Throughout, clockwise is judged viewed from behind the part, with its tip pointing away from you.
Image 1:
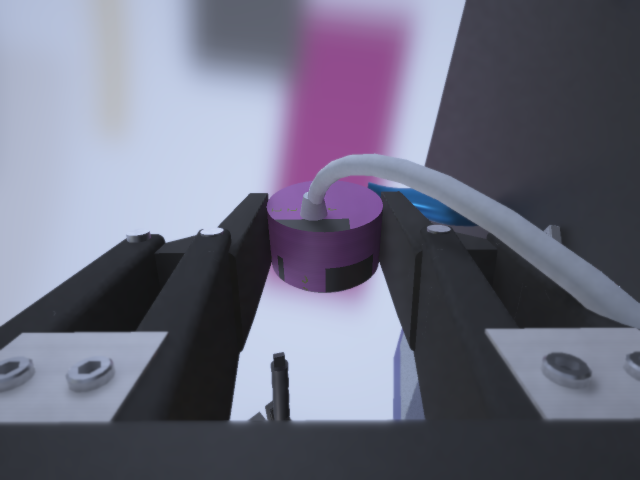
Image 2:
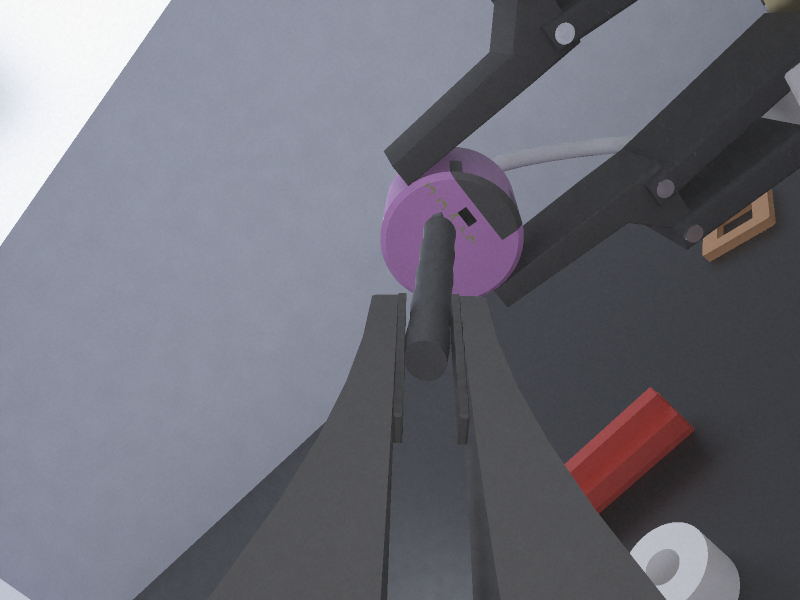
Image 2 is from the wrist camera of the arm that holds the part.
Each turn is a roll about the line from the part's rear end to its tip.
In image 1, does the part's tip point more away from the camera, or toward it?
Toward
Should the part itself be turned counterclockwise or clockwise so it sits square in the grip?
Clockwise
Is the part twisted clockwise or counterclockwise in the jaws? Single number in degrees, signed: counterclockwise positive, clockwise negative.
23
